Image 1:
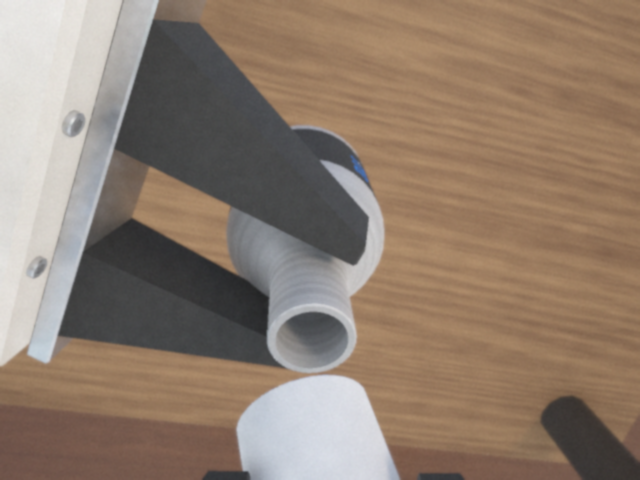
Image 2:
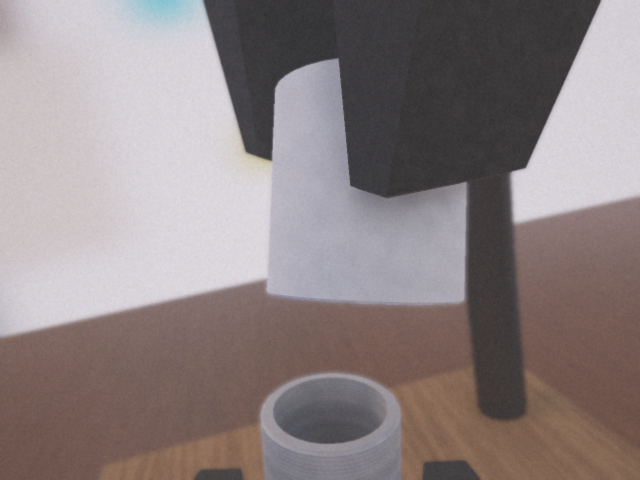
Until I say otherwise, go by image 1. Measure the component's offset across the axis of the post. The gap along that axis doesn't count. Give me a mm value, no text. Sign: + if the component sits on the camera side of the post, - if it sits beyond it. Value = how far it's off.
-4
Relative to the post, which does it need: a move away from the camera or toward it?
toward
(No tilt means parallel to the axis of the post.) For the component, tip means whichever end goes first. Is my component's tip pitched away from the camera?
No.
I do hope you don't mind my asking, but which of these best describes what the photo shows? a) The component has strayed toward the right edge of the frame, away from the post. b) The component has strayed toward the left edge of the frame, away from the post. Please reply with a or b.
b
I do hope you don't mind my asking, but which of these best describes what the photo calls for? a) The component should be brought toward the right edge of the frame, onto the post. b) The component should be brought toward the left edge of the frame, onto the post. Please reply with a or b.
a
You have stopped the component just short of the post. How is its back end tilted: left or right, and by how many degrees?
Right, 12°
